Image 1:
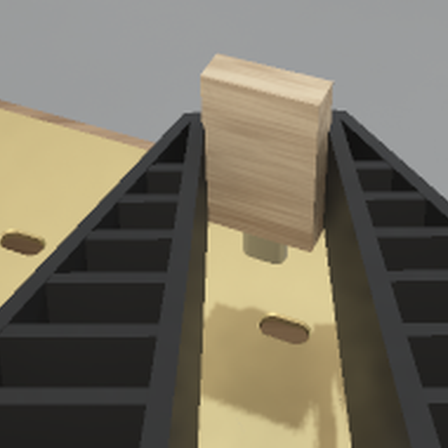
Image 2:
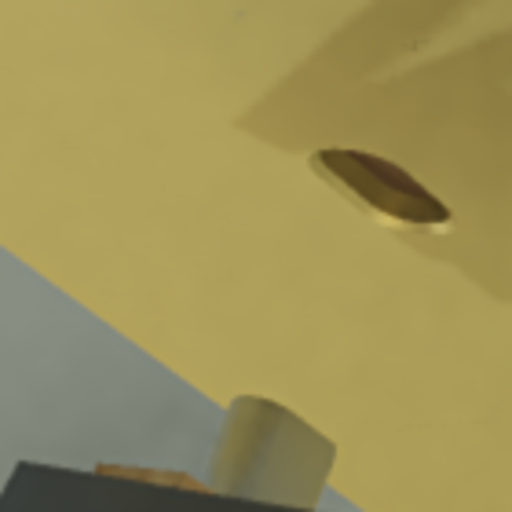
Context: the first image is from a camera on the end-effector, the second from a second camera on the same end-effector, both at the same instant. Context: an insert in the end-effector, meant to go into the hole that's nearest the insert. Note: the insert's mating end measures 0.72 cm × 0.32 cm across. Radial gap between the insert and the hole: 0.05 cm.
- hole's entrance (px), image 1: [284, 328]
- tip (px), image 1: [264, 253]
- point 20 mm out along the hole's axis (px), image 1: [286, 241]
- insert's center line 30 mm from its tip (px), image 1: [265, 105]
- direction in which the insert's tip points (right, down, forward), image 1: [0.04, 0.73, 0.68]
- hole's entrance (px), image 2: [382, 192]
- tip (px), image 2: [285, 423]
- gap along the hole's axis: 11 mm
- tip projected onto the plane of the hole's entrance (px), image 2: [358, 241]
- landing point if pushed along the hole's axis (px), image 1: [264, 297]
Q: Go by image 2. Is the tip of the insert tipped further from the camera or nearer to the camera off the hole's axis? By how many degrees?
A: 0 degrees
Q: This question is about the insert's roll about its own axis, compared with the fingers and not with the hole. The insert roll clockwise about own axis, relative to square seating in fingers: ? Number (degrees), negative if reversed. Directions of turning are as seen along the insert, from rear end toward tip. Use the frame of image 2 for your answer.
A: 23
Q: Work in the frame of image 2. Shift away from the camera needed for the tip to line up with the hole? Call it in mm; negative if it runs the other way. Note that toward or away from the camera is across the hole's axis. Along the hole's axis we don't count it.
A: -7
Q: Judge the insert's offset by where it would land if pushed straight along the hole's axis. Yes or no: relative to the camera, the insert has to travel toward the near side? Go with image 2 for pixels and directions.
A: Yes
